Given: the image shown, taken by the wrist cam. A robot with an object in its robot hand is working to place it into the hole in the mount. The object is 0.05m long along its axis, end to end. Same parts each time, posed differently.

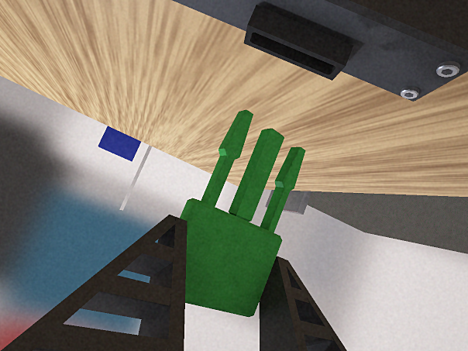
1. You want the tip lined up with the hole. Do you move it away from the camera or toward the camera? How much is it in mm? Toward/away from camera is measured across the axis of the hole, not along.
away, 2.2 mm

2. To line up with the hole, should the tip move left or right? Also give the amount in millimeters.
left, 3.6 mm

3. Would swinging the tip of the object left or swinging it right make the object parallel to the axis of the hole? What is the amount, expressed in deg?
0°

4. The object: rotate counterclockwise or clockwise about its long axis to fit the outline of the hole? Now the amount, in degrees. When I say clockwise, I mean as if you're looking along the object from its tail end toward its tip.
counterclockwise, 28°

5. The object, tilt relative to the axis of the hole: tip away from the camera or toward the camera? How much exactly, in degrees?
0°
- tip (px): (273, 132)
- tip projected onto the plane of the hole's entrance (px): (305, 53)
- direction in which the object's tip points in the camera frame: [0.38, -0.92, 0.12]

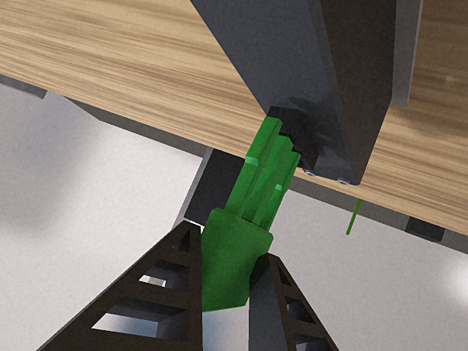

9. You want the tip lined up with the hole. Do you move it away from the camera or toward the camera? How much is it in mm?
away, 11.5 mm

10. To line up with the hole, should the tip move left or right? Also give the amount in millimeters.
right, 2.9 mm

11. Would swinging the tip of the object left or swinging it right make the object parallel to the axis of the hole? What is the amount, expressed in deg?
left, 1°

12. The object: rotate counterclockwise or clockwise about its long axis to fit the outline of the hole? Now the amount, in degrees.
counterclockwise, 1°

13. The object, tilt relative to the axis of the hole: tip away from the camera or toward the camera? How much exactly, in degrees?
0°
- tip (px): (285, 138)
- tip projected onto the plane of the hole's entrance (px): (285, 136)
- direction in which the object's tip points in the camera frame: [0.41, -0.91, 0.10]

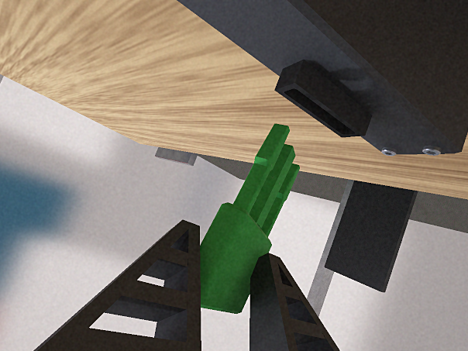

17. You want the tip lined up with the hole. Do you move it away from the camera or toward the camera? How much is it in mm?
toward, 2.7 mm

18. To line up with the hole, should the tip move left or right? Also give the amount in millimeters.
right, 5.5 mm

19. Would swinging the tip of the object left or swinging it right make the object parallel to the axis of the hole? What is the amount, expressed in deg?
left, 4°

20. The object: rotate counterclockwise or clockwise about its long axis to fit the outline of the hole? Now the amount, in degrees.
counterclockwise, 33°

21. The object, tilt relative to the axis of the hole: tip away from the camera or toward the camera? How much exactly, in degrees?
away, 10°
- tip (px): (288, 148)
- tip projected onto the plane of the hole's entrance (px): (302, 112)
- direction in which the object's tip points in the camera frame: [0.46, -0.85, 0.25]

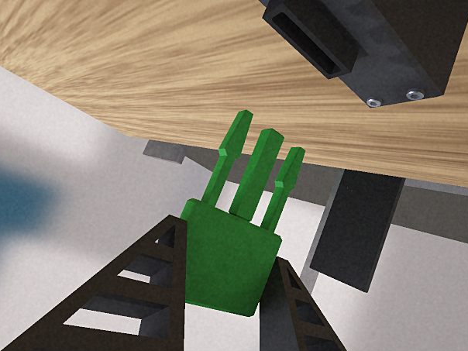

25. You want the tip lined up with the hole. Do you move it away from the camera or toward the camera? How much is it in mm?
0.0 mm

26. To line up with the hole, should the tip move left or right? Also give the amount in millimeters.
0.0 mm

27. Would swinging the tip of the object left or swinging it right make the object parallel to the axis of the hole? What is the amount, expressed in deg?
0°

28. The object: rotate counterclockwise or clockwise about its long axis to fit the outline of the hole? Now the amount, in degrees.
0°

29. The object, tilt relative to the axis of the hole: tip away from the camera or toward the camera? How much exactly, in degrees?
0°
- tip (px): (273, 132)
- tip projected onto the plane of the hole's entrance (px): (308, 46)
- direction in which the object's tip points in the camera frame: [0.38, -0.92, 0.12]

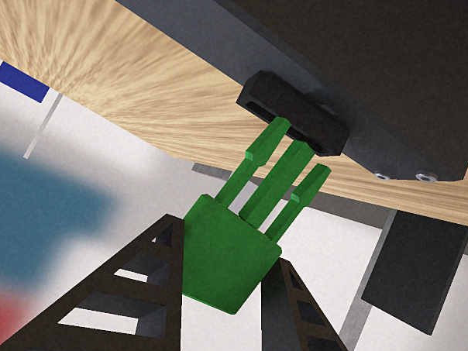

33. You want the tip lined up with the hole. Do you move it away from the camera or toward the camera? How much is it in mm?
toward, 1.0 mm

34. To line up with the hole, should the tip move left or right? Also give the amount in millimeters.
left, 5.9 mm

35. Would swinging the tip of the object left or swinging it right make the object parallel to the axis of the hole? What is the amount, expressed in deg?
left, 12°

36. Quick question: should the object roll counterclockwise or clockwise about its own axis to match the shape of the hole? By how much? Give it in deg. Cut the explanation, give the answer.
counterclockwise, 14°

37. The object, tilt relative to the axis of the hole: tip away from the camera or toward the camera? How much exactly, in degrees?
toward, 3°
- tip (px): (305, 145)
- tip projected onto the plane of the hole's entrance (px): (308, 139)
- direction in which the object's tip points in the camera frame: [0.61, -0.80, 0.00]

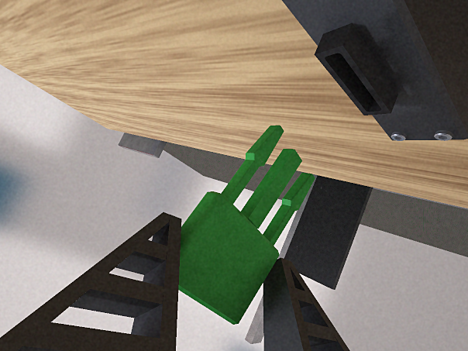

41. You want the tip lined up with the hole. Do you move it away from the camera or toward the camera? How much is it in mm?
toward, 4.7 mm

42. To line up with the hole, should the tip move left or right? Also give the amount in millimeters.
right, 8.9 mm

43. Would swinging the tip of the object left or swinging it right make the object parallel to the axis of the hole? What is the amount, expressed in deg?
left, 9°

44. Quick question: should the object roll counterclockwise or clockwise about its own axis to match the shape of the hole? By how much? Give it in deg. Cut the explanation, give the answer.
counterclockwise, 1°

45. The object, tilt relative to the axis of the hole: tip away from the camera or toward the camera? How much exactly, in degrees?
away, 11°
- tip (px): (293, 153)
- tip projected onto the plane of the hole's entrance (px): (322, 86)
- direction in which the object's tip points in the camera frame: [0.56, -0.77, 0.28]

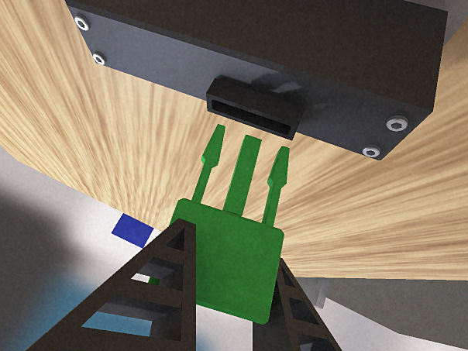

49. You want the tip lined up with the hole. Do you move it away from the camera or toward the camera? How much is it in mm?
toward, 0.4 mm

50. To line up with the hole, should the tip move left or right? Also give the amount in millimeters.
left, 3.7 mm

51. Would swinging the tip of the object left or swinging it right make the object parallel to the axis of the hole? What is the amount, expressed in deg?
right, 8°

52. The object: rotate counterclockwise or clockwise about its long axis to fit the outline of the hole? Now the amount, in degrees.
counterclockwise, 10°
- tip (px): (252, 139)
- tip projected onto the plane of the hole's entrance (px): (259, 123)
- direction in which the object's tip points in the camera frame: [0.27, -0.88, 0.39]
